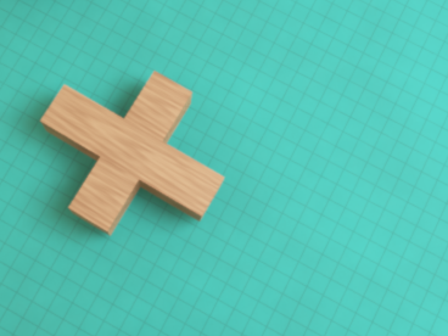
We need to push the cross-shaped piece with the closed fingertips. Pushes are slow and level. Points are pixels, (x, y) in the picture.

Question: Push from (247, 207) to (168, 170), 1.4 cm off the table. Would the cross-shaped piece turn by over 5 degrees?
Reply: No.
